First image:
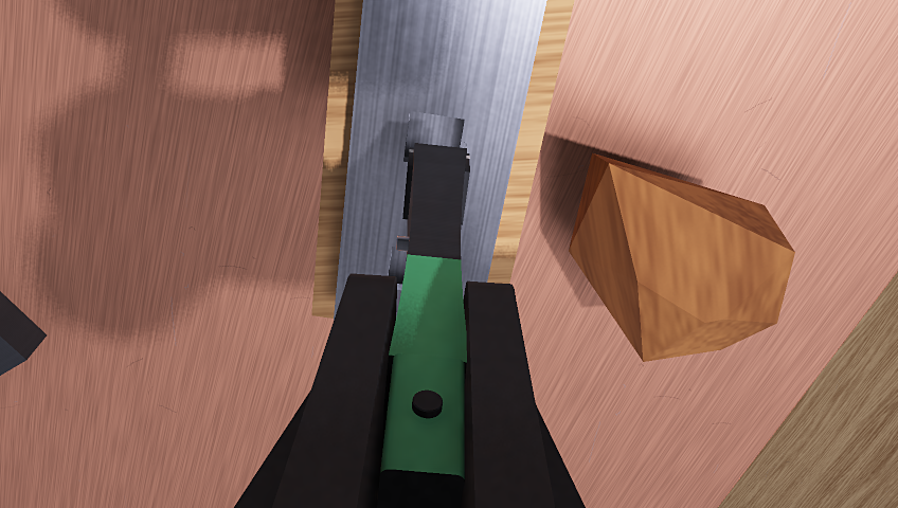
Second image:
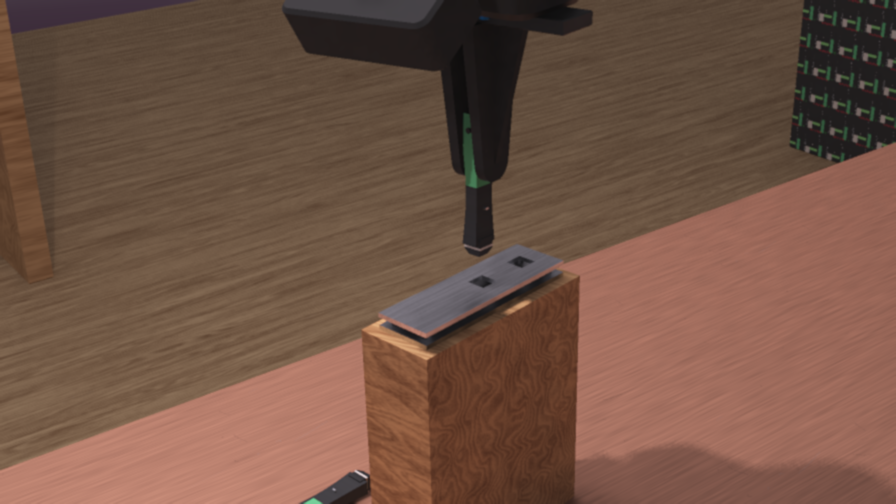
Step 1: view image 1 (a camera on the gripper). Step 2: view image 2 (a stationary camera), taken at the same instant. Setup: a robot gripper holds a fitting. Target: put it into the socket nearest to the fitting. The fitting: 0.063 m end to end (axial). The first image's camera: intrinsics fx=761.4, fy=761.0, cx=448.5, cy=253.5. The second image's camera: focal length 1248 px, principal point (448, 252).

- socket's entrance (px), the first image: (433, 140)
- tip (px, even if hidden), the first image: (437, 167)
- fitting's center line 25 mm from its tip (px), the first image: (431, 261)
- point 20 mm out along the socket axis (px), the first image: (426, 192)
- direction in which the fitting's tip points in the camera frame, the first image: [0.01, -0.55, 0.83]
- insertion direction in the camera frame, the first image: [0.03, -0.50, 0.86]
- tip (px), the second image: (478, 253)
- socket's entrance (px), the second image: (482, 281)
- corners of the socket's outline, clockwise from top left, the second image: (467, 282), (481, 274), (497, 280), (483, 288)
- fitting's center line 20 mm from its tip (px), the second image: (478, 210)
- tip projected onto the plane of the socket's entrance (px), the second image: (478, 281)
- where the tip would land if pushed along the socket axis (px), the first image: (441, 134)

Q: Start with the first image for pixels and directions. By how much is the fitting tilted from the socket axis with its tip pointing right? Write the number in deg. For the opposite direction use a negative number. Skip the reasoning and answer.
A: -1

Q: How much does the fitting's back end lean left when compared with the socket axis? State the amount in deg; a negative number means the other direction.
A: -1

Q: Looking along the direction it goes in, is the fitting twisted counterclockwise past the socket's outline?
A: Yes.

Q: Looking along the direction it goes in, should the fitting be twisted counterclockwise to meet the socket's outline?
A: No.

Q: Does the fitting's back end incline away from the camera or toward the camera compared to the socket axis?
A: away

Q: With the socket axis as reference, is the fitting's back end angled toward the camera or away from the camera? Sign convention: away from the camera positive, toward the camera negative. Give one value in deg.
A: 3

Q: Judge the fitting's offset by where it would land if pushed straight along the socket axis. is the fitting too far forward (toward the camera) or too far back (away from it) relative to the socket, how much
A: too far forward, 1.2 mm

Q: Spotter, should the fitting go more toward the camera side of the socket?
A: No

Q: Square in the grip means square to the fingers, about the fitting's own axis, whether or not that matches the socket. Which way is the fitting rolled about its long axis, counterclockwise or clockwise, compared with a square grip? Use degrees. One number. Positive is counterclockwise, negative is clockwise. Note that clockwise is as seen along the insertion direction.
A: -3

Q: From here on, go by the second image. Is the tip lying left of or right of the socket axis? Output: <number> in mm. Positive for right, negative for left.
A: -1.6

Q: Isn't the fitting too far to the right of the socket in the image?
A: No
